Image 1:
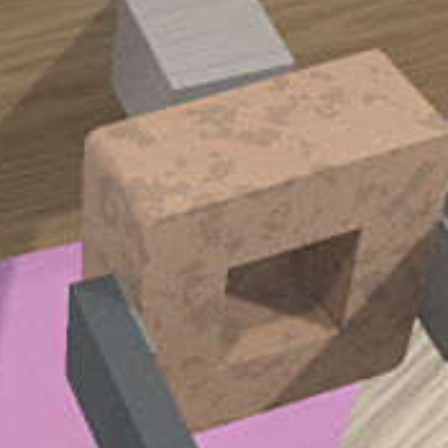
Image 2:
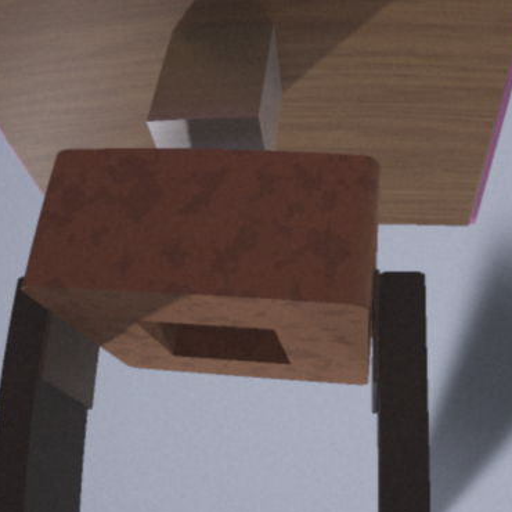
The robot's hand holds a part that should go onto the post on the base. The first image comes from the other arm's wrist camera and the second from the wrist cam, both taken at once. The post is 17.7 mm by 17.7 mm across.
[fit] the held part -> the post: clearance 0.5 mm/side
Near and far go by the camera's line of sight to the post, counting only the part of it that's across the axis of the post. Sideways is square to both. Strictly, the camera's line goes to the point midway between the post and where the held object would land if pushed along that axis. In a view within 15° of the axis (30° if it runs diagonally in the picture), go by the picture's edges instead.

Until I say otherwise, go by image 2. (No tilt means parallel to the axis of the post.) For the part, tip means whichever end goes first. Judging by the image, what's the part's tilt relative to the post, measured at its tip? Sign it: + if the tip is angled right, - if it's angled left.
2°
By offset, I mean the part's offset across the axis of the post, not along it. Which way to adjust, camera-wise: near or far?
Far.
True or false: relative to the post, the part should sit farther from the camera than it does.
True
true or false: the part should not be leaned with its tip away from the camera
false
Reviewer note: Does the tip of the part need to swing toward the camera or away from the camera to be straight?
The tip needs to swing 7° away from the camera.
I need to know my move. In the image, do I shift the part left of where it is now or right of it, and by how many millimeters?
Left of it, 5.4 mm
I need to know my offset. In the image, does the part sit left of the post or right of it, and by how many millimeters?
Right of it, 5.4 mm
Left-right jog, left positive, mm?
5.4 mm
